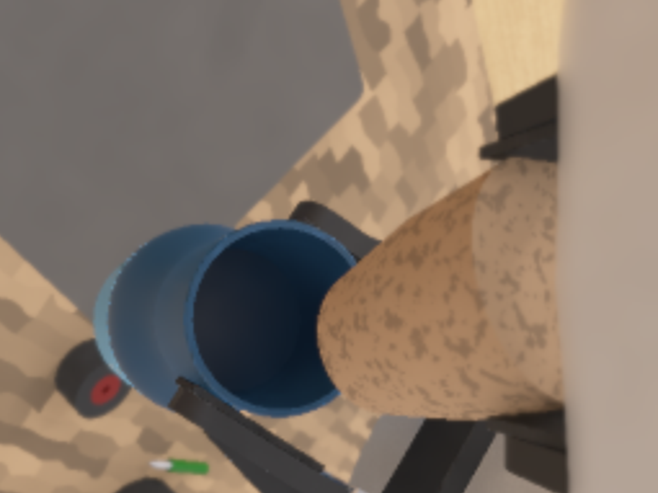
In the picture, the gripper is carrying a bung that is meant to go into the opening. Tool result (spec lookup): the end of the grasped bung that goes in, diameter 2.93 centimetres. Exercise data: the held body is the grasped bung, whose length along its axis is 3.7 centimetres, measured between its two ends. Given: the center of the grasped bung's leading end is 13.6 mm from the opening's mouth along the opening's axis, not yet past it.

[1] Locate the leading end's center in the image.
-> x=380, y=341

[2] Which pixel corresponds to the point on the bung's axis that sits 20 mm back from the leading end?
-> x=469, y=310

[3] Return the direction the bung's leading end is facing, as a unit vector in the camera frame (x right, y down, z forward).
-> [-0.54, 0.26, 0.80]

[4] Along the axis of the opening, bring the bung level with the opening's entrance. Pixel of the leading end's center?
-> x=347, y=339

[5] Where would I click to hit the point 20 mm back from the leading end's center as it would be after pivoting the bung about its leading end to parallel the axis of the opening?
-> x=442, y=343

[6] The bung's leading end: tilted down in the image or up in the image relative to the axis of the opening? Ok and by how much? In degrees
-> 13° down

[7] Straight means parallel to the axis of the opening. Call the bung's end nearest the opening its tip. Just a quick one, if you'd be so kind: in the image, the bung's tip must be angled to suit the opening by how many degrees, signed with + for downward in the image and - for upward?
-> -13°

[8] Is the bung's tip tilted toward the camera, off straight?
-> Yes.

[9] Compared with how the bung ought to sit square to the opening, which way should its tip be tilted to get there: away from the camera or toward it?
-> Away from the camera

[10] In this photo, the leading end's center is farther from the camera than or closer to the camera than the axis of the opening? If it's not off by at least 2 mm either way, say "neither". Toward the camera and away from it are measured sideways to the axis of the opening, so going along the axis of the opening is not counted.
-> Farther

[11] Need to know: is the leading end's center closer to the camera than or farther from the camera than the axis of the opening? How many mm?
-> 11.5 mm farther
